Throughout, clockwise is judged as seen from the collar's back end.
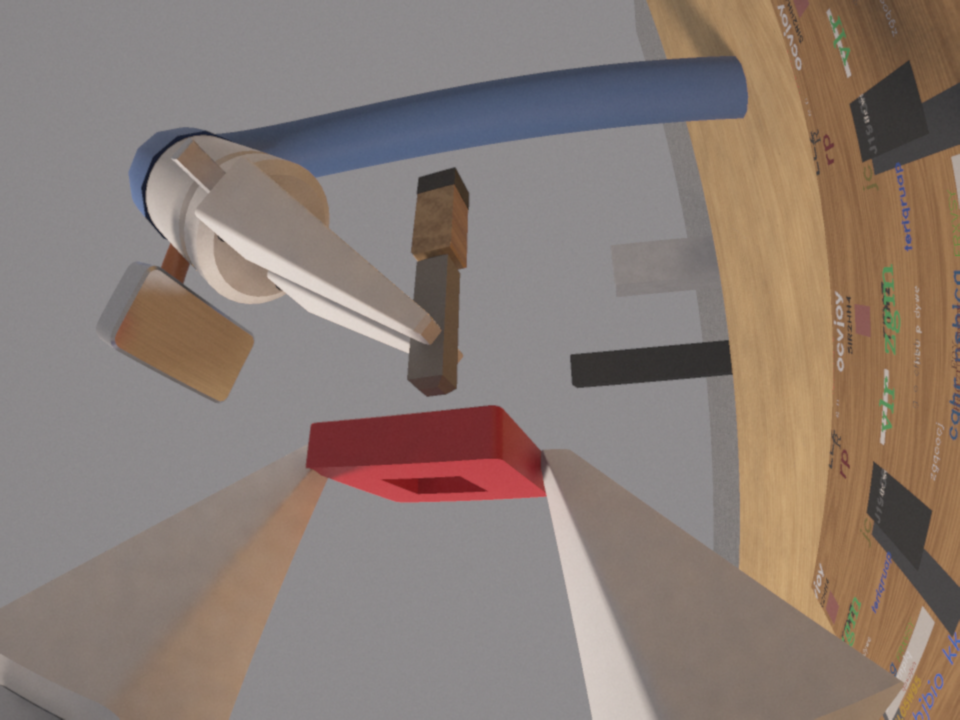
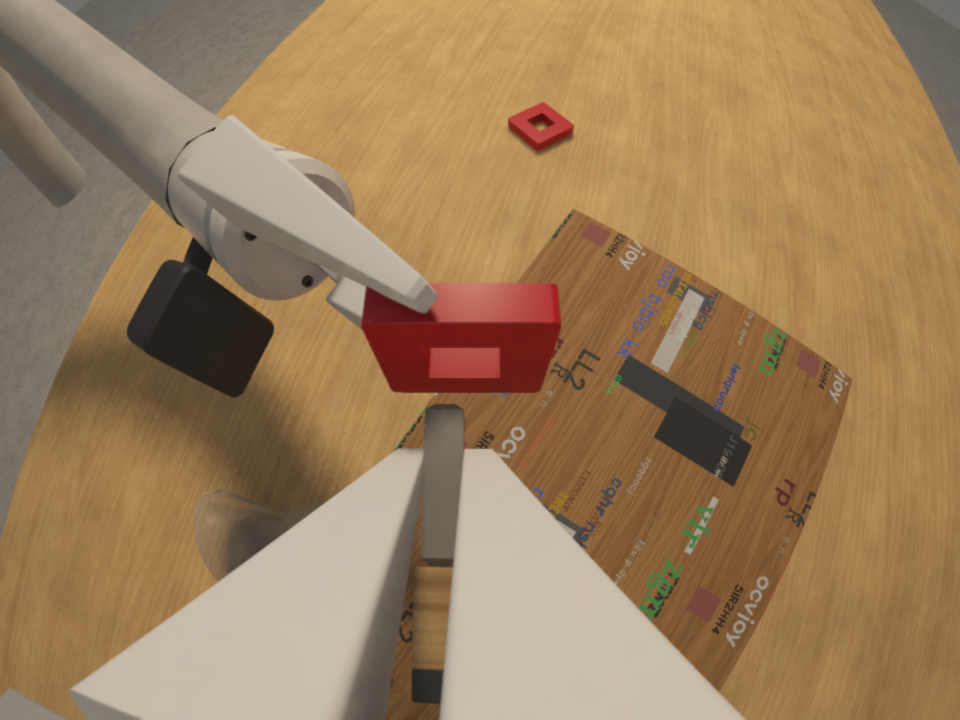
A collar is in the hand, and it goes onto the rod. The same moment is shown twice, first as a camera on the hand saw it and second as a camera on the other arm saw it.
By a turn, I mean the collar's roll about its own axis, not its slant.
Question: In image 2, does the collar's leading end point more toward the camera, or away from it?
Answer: Toward

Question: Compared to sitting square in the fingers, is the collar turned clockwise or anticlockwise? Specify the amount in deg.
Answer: Anticlockwise, 20°
